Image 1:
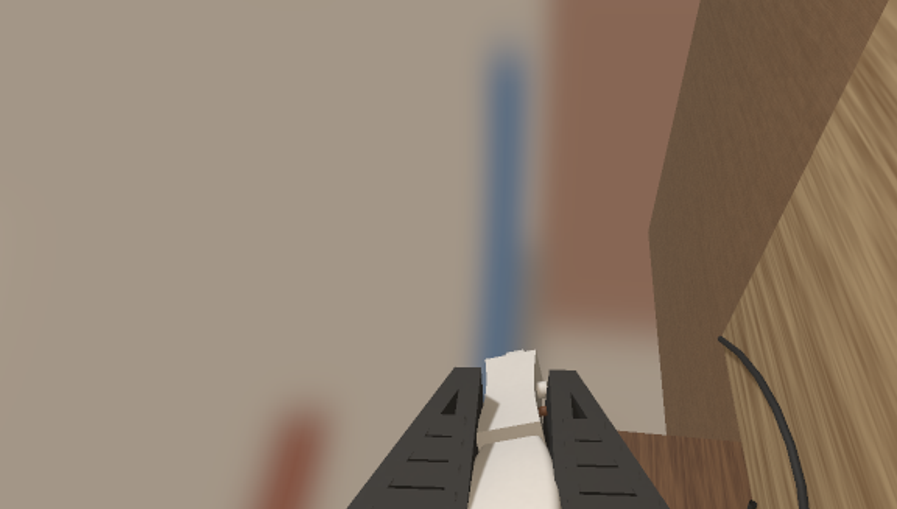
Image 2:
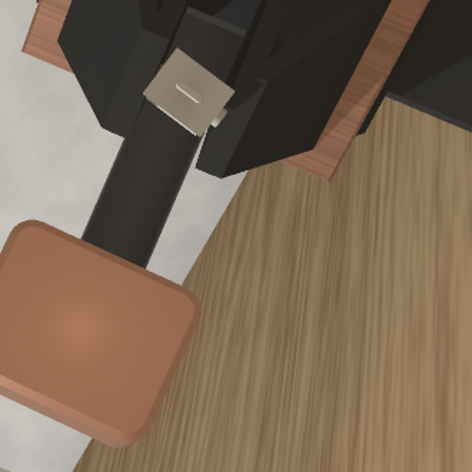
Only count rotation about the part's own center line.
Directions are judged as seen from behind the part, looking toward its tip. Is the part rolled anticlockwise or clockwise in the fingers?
anticlockwise
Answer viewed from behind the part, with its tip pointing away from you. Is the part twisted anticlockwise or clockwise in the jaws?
anticlockwise
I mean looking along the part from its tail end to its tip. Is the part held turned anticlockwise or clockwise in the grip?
anticlockwise
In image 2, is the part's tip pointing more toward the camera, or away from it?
toward
